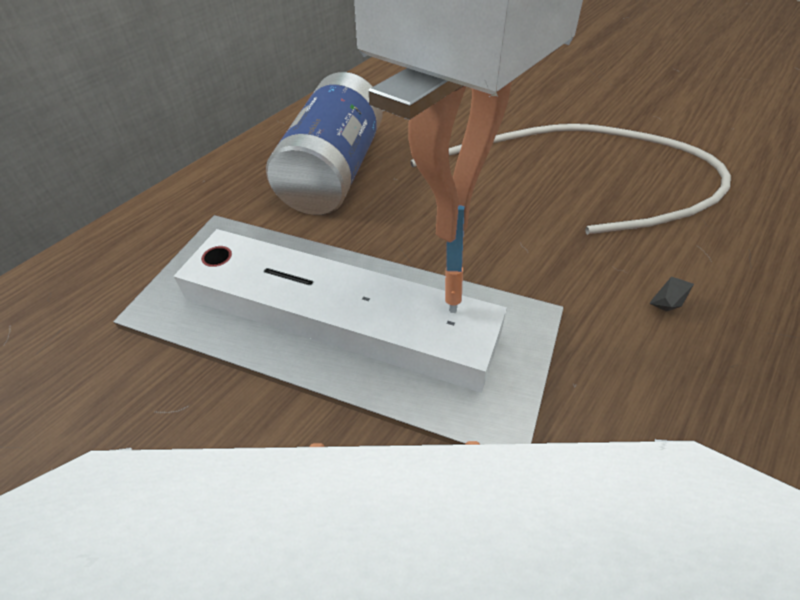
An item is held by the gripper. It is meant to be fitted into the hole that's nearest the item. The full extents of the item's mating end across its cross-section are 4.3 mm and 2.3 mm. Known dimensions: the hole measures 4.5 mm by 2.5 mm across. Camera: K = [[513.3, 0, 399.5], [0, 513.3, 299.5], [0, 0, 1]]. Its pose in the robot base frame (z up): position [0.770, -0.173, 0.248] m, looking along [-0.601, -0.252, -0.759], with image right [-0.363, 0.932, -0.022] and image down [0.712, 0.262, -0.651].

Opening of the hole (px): [450, 323]
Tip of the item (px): [453, 312]
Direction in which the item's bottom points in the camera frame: [0.05, 0.77, 0.64]
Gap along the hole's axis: 0.03 cm
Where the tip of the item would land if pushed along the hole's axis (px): [453, 312]
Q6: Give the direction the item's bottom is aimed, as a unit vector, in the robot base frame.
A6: [0.14, 0.08, -0.99]
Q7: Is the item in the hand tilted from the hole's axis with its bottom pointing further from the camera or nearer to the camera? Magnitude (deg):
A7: Nearer, 9.1 degrees
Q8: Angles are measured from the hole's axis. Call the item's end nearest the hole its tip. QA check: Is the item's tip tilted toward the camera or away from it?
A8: The tip is tilted 9.1° toward the camera.
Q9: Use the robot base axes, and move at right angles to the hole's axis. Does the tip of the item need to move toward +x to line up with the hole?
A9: Yes
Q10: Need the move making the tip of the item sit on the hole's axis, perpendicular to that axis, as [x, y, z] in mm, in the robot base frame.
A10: [7.4, 1.0, 0.0]
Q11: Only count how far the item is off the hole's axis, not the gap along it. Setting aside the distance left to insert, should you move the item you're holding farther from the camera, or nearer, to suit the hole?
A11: Nearer
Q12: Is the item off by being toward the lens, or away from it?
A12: Away from the lens, 7.4 mm.
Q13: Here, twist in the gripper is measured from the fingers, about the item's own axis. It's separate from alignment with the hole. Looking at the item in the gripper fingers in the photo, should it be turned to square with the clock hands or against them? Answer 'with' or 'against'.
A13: with
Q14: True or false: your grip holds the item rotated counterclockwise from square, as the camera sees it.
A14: True
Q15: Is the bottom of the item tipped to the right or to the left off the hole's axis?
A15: Right
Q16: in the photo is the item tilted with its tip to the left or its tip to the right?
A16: right
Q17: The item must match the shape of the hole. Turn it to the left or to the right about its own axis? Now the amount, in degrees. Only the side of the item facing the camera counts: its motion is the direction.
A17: Hard to tell from this view: somewhere between 29.0 degrees left and 9.0 degrees right. A closer look or another angle would help.
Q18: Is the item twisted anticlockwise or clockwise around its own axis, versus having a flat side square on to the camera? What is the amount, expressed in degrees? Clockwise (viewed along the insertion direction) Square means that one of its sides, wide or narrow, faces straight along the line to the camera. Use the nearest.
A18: Hard to tell from this view: probably between 32.0 degrees clockwise and 6.0 degrees anticlockwise. I'd look again from closer, or from another side.
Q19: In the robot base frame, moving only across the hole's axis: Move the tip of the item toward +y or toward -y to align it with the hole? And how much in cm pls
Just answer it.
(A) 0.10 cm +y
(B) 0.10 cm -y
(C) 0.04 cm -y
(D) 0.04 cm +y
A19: A
